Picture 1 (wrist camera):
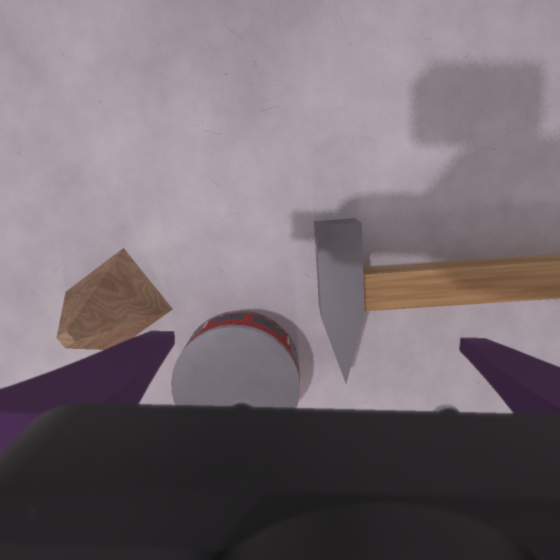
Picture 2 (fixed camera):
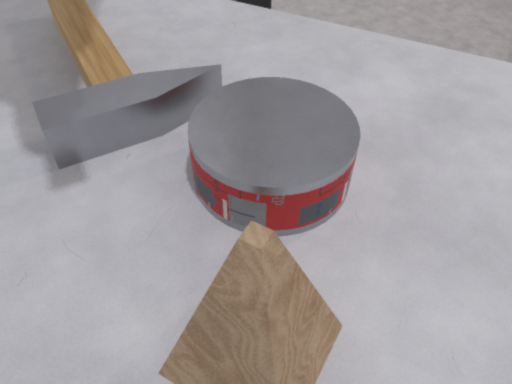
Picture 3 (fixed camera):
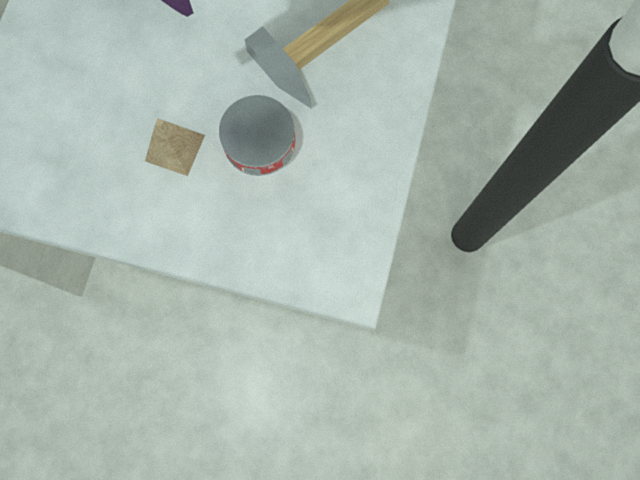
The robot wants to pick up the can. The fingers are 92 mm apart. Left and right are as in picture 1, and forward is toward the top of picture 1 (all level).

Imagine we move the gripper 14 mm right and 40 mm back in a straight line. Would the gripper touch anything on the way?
No
